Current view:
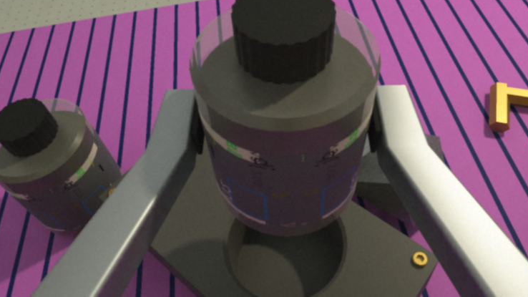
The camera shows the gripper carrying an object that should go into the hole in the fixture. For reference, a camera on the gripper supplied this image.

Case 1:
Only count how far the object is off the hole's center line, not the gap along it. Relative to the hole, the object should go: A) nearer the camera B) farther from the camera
A
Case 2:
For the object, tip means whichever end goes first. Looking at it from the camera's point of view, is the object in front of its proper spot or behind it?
behind
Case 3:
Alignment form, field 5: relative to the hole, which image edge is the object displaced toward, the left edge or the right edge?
Right edge
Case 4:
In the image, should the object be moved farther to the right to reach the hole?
No
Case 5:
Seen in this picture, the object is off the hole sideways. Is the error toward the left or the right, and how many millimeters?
Toward the right, 4.7 mm
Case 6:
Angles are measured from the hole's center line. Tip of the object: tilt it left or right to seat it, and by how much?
Right by 4°
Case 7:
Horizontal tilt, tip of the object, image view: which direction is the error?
Left
